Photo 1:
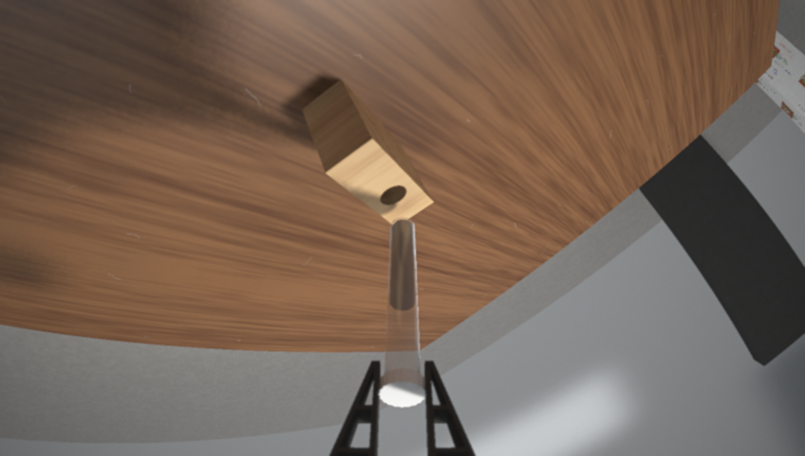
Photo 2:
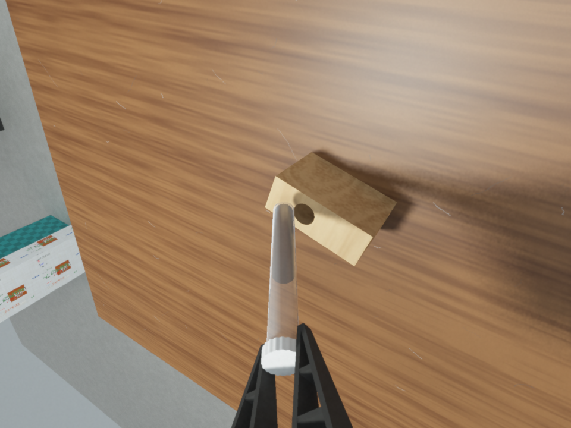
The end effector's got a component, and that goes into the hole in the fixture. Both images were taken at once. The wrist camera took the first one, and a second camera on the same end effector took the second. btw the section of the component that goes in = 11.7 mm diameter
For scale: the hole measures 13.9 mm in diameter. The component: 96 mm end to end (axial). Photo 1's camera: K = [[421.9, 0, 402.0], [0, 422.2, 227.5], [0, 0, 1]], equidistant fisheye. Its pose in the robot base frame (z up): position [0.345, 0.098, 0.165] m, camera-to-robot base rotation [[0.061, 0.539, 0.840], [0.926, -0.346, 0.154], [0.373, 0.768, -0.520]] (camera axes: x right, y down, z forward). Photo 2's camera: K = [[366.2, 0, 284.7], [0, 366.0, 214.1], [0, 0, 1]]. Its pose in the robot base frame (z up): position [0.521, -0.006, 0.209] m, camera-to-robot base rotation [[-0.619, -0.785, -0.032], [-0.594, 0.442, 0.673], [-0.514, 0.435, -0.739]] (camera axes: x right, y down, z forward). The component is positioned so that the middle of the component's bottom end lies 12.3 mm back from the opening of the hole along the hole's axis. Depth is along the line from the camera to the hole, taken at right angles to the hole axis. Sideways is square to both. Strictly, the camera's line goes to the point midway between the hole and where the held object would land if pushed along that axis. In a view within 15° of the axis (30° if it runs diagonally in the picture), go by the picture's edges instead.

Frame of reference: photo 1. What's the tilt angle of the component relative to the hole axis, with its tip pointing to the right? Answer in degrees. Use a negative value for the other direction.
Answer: 14
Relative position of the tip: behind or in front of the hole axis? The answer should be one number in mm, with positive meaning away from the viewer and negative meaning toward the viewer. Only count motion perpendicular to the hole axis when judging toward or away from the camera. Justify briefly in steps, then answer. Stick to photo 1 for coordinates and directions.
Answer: Photo 1: tip at [402, 226], hole at [393, 195]
Photo 2: tip at [283, 209], hole at [303, 214]
Let g be the gap along the axis, d the offset away from photo 1's camera, and s the offset to the right in photo 1
s ≈ -2.7 mm
In photo 1 it looks 15.3 mm out along the axis: 0.81 g + 0.59 d = 15.3
In photo 2 it looks -9.4 mm across the axis (down is positive): -1.0 d + 0.09 s = -9.4
Solving: g = 12.2 mm, d = 9.2 mm
Answer: 9.2
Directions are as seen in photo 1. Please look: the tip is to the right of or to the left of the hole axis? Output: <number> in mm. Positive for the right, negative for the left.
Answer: -2.7
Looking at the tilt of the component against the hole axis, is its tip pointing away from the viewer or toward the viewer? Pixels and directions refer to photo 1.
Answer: Away
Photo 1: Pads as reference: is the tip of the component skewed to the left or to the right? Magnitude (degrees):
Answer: 0 degrees
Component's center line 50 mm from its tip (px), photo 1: [402, 296]
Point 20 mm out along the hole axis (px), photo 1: [409, 227]
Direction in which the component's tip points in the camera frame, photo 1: [0.00, -0.55, 0.84]
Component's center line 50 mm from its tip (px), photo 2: [283, 270]
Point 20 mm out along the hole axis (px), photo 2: [286, 230]
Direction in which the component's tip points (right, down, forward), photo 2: [0.00, -0.55, 0.84]
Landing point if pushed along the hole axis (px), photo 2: [294, 200]
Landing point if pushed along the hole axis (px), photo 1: [393, 207]
